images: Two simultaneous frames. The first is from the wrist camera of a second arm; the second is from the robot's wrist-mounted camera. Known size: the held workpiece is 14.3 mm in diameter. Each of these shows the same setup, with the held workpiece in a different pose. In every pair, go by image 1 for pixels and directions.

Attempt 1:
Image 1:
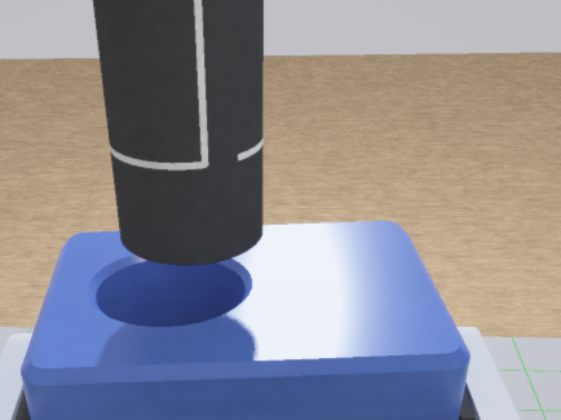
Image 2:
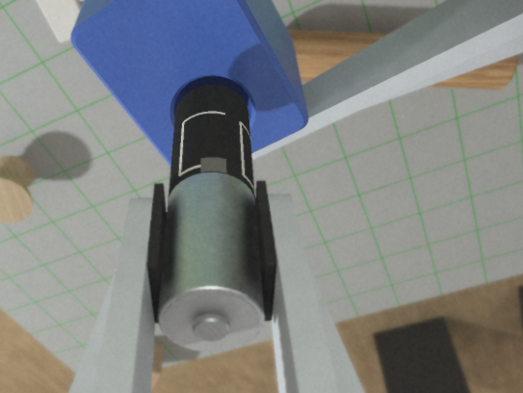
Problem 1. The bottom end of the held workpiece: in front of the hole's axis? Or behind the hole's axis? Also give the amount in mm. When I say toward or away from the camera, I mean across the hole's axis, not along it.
2 mm in front
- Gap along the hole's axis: 6 mm

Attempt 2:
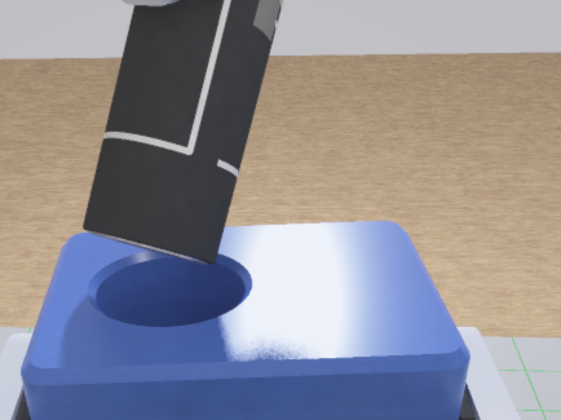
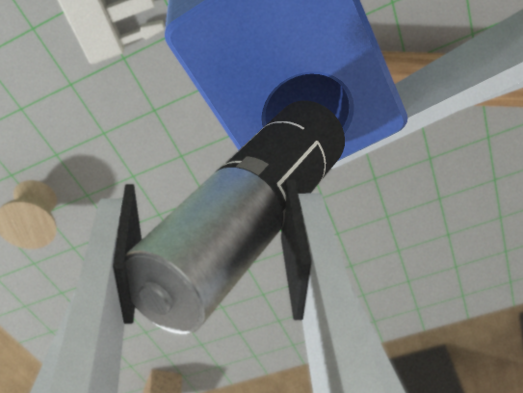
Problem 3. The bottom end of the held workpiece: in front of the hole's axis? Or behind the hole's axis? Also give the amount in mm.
1 mm behind
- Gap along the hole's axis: 4 mm

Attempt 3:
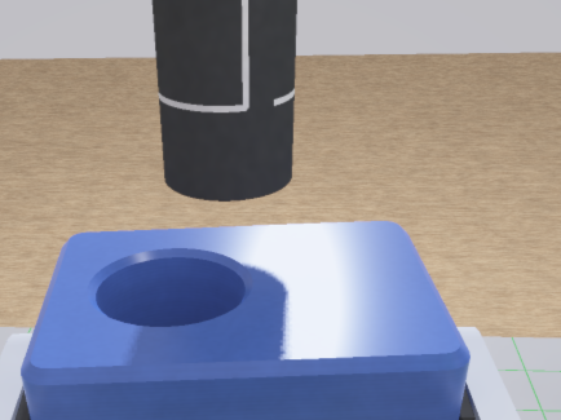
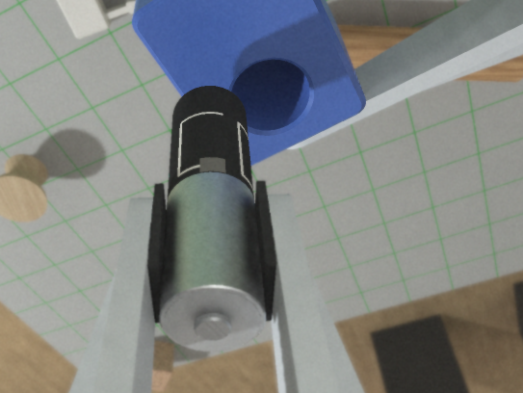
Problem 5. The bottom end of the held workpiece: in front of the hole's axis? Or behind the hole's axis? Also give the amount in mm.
10 mm behind
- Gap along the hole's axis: 7 mm

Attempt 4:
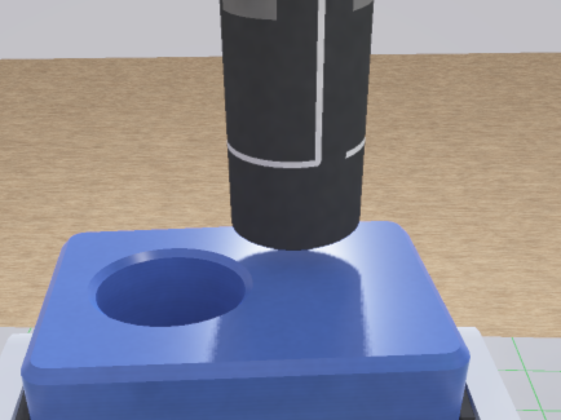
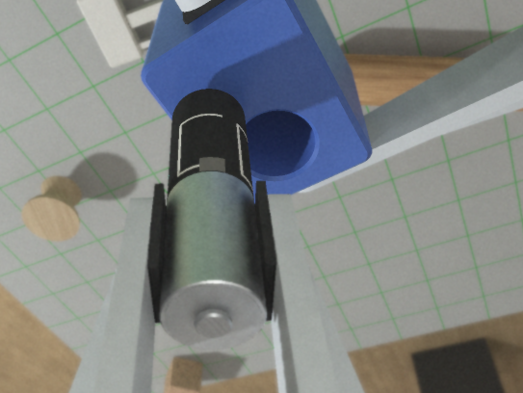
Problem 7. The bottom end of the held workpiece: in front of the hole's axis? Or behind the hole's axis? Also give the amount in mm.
8 mm behind
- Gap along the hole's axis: 3 mm

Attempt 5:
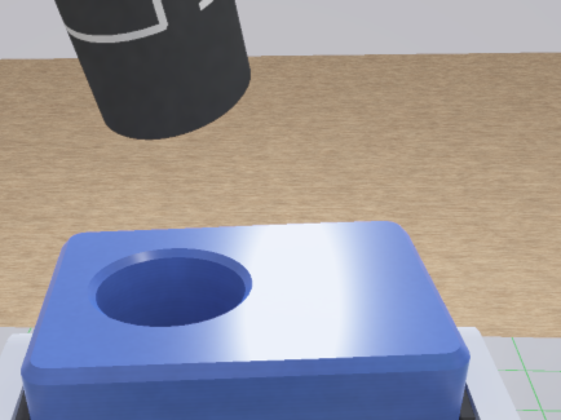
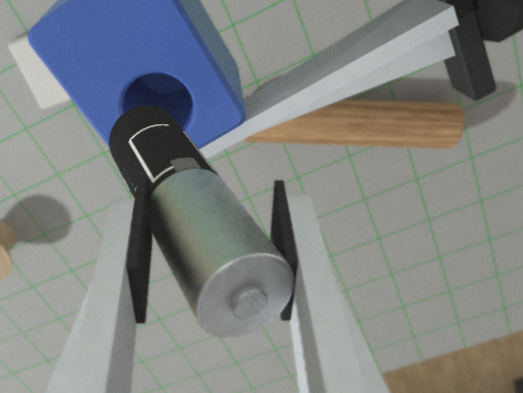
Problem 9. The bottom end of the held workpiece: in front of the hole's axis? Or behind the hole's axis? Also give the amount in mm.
0 mm
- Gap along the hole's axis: 19 mm

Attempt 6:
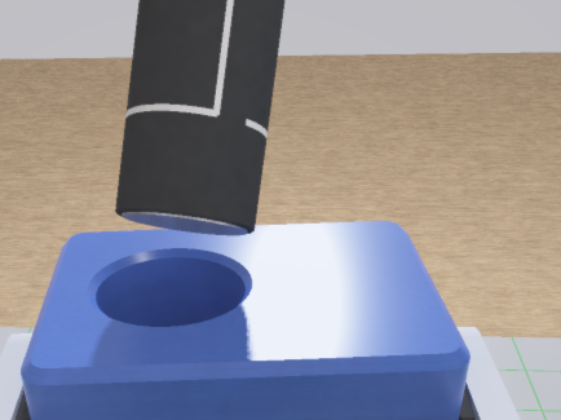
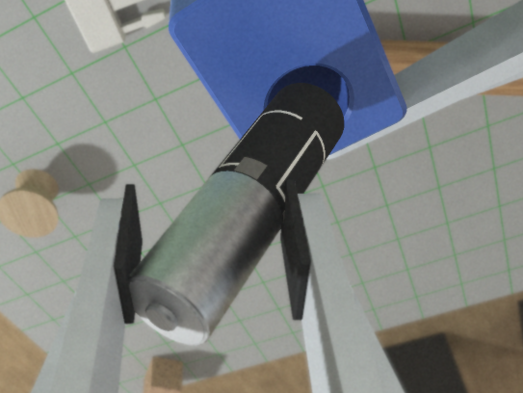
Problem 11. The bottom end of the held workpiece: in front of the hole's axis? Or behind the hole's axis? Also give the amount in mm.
0 mm
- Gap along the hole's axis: 7 mm
